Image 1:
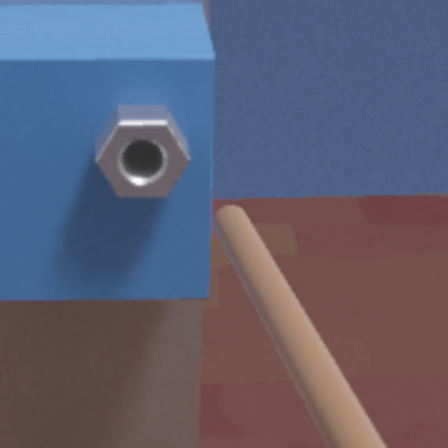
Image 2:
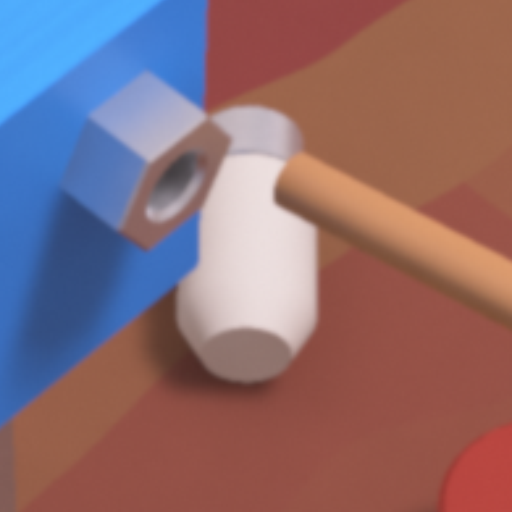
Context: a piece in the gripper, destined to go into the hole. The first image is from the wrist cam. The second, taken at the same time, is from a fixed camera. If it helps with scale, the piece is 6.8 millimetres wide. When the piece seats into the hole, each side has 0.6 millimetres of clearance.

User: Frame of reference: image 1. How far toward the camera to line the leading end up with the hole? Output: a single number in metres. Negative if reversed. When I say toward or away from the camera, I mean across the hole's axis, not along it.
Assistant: 0.0149

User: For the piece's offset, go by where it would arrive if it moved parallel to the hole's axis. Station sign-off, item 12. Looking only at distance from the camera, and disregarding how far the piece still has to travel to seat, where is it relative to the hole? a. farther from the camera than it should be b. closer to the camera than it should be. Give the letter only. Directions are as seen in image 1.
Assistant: a

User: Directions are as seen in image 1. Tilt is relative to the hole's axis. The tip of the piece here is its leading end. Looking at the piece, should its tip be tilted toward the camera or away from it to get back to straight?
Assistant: toward

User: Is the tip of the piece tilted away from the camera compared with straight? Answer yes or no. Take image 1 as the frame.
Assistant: yes

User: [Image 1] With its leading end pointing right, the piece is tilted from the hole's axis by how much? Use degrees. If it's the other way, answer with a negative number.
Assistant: -6

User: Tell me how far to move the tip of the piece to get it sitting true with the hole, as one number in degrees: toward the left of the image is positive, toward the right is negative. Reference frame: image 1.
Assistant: -6°

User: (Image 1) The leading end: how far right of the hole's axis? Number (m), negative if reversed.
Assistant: 0.0151

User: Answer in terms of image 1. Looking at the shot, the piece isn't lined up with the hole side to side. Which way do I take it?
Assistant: Left

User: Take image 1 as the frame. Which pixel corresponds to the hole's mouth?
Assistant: [142, 161]

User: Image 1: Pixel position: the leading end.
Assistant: [230, 221]

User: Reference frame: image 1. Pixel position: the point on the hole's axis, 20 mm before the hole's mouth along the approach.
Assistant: [146, 204]

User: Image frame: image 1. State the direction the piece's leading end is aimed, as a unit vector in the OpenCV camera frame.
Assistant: [-0.11, -0.20, 0.97]

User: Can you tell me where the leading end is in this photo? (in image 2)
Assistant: [290, 179]

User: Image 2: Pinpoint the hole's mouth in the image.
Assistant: [177, 185]

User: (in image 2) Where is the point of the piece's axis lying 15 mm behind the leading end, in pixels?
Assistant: [395, 234]

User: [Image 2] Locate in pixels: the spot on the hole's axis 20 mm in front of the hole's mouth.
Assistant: [309, 285]

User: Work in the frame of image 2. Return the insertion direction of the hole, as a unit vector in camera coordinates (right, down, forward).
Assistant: [-0.70, -0.58, 0.42]

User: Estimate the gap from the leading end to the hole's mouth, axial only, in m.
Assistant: 0.0018

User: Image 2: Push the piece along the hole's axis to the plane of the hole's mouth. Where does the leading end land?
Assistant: [279, 171]

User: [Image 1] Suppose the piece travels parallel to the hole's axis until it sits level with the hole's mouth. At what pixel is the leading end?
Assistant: [229, 217]
